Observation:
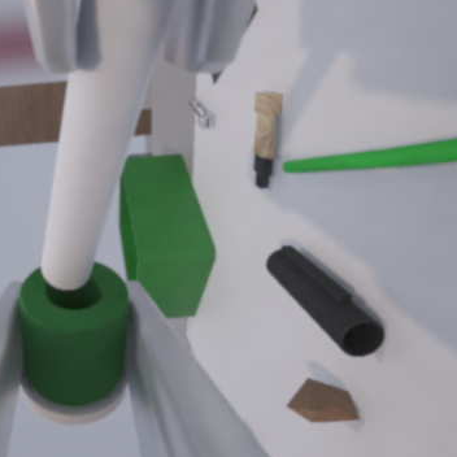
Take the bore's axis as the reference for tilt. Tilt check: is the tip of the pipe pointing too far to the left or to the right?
left

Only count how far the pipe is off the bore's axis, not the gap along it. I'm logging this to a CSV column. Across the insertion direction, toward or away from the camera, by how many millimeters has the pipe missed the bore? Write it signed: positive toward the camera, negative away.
-3.4

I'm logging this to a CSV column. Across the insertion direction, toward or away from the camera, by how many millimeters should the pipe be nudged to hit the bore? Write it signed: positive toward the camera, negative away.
3.4

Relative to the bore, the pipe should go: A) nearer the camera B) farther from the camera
A

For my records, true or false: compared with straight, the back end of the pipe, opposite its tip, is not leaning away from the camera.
True

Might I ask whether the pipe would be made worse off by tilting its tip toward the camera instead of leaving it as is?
No

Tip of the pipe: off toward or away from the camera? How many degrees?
Away, 20°

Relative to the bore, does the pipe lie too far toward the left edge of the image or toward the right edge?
It lies too far toward the left edge.

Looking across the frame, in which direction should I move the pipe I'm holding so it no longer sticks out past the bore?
To the right.
